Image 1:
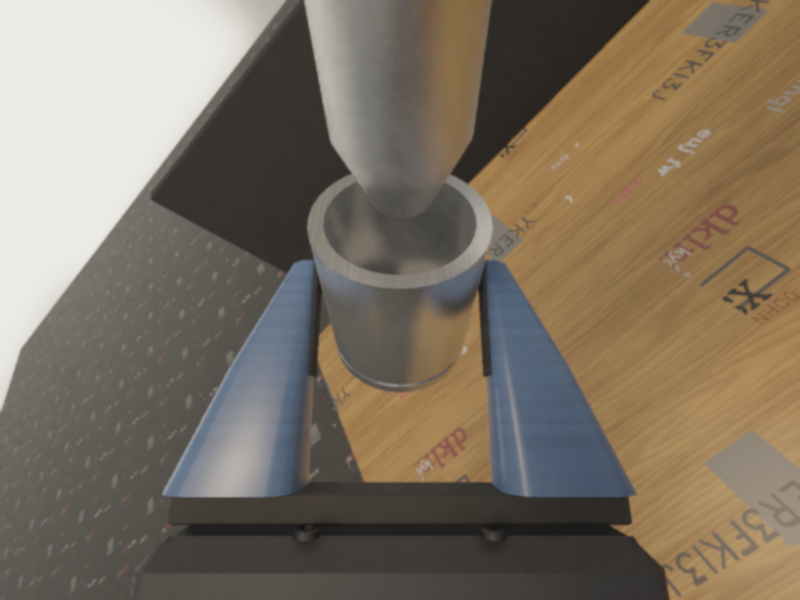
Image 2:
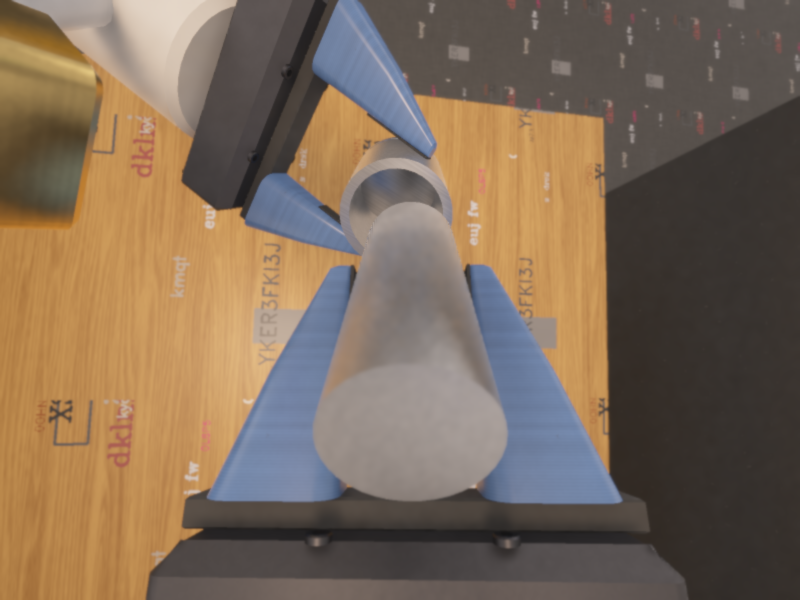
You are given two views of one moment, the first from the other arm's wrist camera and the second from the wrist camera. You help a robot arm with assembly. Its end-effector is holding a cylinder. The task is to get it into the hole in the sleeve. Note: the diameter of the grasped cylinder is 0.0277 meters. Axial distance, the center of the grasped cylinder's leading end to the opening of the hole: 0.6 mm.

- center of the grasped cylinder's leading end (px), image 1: (402, 196)
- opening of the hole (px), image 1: (399, 217)
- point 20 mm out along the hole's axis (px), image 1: (399, 130)
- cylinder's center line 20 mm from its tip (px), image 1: (400, 110)
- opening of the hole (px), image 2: (396, 216)
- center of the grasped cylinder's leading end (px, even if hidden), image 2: (410, 228)
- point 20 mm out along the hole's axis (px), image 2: (394, 238)
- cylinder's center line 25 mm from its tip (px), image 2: (410, 254)
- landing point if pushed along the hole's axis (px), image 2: (410, 227)
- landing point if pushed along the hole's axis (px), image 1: (402, 198)

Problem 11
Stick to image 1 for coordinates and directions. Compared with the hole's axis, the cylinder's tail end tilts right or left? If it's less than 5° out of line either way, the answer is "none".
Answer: none

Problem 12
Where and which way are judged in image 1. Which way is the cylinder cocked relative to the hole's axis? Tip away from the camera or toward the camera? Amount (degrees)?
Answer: 1° away

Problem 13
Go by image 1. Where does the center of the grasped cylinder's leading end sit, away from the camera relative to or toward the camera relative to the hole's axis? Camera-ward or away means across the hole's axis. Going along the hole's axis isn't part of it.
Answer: away

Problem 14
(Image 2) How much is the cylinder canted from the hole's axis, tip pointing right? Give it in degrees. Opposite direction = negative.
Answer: 0
